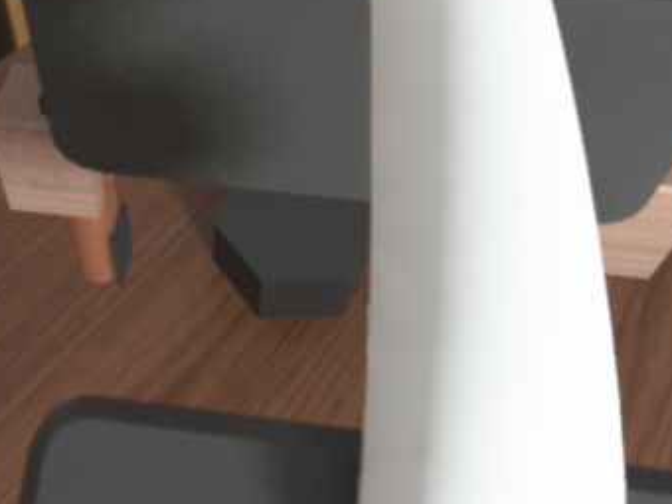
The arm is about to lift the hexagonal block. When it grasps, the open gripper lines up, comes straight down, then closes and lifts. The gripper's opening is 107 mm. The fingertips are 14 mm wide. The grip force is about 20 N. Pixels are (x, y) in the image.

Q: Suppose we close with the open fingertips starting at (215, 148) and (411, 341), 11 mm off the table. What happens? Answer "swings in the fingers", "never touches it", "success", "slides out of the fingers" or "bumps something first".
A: success
